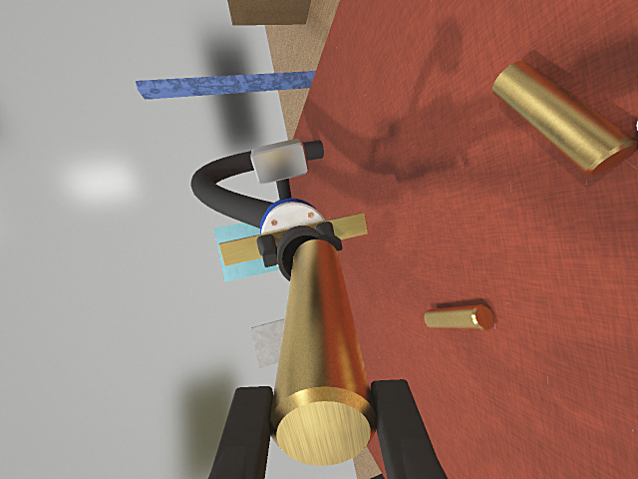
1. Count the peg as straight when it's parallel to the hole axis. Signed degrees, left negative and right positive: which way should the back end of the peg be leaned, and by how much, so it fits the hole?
+7°

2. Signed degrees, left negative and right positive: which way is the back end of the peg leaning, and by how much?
-7°

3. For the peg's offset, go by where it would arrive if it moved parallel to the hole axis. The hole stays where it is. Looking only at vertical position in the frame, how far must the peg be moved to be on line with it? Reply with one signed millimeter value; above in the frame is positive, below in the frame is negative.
-2.3 mm

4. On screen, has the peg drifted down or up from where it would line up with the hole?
Up

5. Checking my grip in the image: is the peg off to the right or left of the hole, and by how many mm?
Right, 4.5 mm

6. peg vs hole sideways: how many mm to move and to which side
4.5 mm, left

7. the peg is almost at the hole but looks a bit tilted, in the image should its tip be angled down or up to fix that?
its tip should be angled down.
